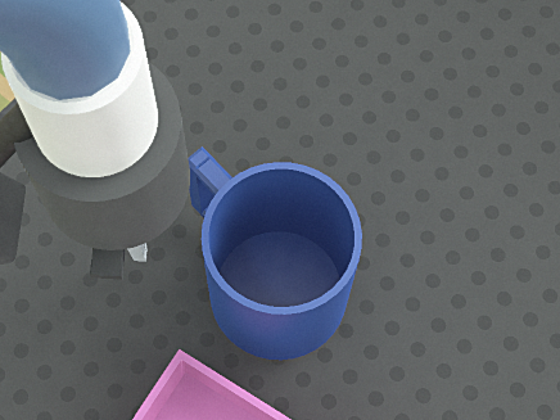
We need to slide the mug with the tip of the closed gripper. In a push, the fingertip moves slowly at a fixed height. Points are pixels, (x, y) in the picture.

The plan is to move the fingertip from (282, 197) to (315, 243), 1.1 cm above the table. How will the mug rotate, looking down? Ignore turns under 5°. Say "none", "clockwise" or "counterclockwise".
clockwise
